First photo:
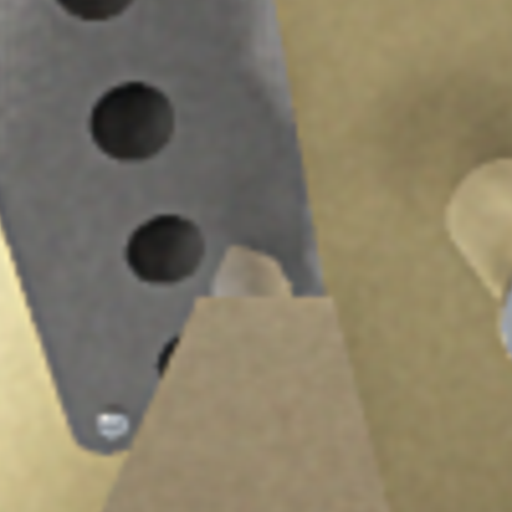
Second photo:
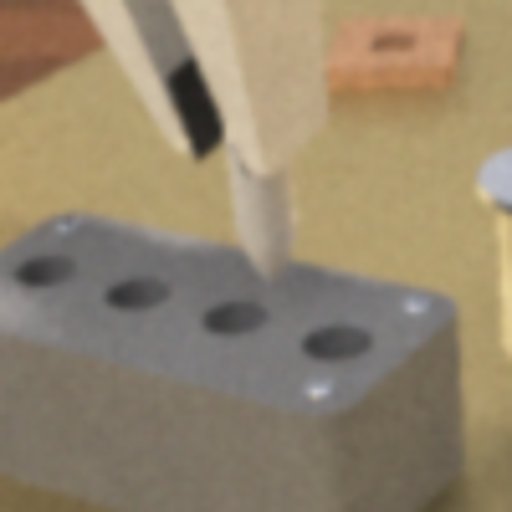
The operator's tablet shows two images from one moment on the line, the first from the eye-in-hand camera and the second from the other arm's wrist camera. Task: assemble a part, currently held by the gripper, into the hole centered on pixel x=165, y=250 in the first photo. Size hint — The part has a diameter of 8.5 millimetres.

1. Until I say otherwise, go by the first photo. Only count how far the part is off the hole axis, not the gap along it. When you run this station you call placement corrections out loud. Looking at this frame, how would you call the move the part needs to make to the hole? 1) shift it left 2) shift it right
1

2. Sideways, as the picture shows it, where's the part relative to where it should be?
Too far right

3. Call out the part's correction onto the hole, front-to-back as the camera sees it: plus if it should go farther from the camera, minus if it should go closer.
-2 mm
